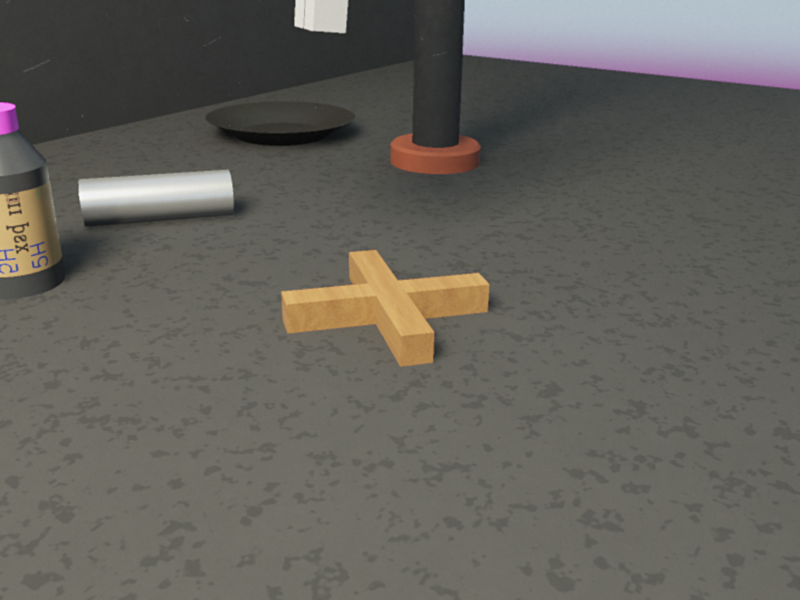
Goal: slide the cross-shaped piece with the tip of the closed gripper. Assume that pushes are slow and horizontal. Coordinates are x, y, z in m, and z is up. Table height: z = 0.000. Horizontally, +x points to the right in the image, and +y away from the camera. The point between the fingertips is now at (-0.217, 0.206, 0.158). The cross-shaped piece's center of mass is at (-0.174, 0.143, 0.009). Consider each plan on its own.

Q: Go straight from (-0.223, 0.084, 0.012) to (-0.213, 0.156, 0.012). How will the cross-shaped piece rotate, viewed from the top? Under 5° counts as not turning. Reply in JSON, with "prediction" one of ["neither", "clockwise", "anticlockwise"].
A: {"prediction": "clockwise"}

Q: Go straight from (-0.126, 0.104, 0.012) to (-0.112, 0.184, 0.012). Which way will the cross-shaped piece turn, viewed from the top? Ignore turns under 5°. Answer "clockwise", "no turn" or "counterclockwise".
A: counterclockwise

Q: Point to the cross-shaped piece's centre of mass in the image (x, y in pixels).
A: (386, 302)

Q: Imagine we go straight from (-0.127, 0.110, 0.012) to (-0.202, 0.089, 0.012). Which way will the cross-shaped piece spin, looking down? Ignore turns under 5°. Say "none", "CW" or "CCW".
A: CW

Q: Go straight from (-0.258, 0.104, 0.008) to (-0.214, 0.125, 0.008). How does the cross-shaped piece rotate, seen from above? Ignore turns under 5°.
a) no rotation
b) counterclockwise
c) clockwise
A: a

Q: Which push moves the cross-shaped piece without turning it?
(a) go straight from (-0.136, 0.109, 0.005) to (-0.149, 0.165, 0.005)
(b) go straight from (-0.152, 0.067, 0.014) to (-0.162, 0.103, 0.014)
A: (b)

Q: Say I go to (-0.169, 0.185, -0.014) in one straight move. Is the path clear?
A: No
